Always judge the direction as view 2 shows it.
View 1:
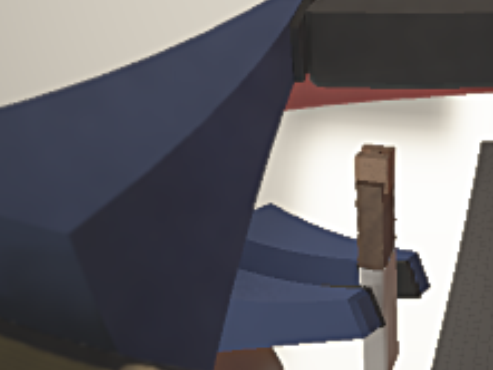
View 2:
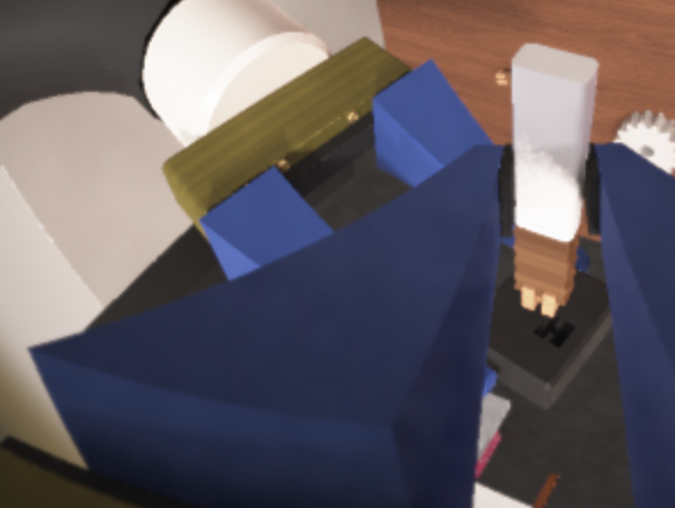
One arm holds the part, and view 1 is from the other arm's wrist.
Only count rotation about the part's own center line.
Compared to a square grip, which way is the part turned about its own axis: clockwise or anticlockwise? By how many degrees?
clockwise, 22.4 degrees
